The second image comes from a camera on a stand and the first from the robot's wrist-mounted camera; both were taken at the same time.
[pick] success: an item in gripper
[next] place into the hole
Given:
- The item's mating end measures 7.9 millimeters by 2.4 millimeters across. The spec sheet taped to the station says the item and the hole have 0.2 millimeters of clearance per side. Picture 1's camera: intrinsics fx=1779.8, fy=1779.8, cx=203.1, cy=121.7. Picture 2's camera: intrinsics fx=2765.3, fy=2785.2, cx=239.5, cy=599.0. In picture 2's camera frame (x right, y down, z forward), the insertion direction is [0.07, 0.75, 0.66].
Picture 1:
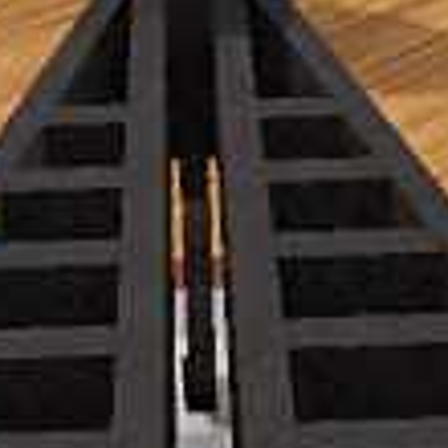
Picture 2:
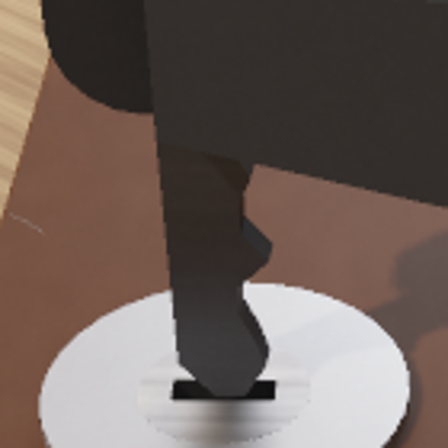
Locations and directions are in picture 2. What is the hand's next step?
Roll the item 3° anticlockwise, as seen from its back end. Move the item 0.001 m to the left. Then push it straight in.
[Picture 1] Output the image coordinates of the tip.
(202,386)
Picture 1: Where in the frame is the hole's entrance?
(199,384)
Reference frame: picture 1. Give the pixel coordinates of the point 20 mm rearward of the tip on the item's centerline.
(195,185)
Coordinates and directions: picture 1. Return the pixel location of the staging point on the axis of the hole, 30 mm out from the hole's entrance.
(187,73)
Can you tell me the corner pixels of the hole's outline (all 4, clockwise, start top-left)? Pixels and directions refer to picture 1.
(179,356), (211,354), (219,412), (185,414)
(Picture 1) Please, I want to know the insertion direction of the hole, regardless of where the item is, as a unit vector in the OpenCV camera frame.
[0.03, 0.88, 0.47]
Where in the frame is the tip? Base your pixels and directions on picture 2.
(232,387)
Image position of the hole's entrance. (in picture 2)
(223,390)
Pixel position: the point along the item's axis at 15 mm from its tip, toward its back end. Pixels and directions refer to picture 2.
(218,228)
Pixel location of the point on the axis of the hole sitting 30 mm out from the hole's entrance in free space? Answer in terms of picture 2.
(195,57)
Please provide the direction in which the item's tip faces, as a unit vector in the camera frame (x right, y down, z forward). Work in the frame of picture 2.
[0.07, 0.75, 0.66]
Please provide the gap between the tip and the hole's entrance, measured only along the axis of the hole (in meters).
0.000 m
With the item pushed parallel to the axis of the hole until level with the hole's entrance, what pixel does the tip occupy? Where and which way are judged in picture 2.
(232,388)
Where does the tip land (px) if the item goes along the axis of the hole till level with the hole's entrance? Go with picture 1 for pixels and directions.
(202,388)
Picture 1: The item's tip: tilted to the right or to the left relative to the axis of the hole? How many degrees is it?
0°
